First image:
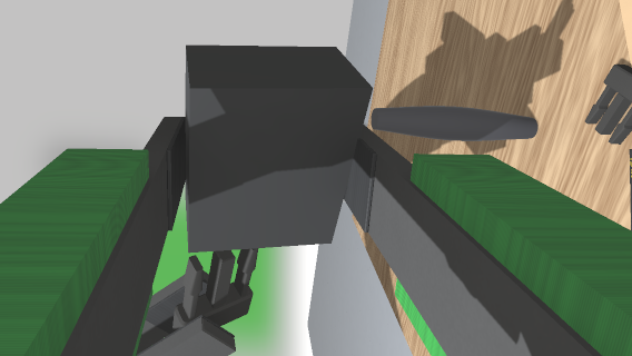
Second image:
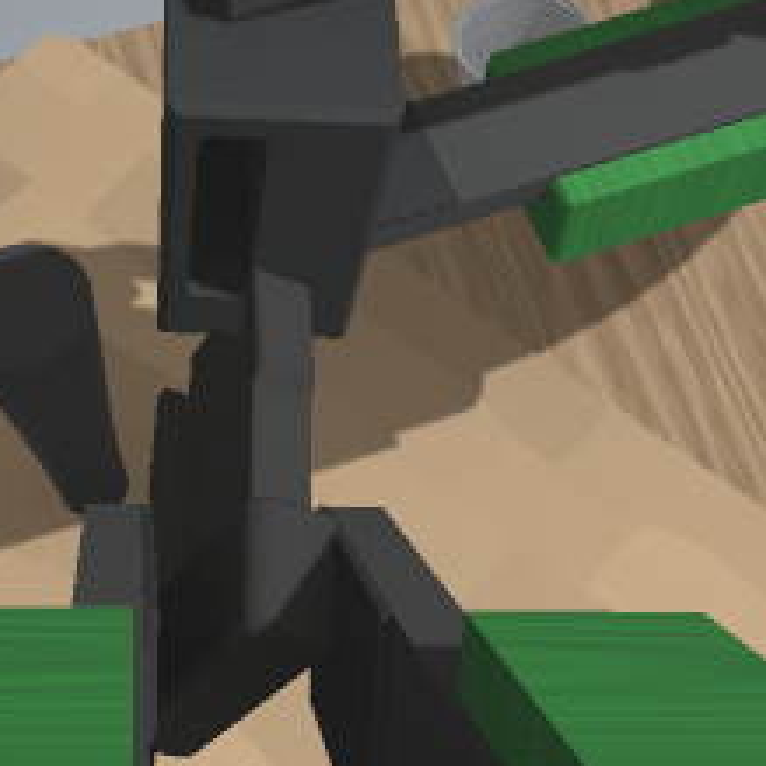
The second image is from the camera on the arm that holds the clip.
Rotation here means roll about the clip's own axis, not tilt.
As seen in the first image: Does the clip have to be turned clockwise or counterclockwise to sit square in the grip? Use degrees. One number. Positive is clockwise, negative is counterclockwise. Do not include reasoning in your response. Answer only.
22
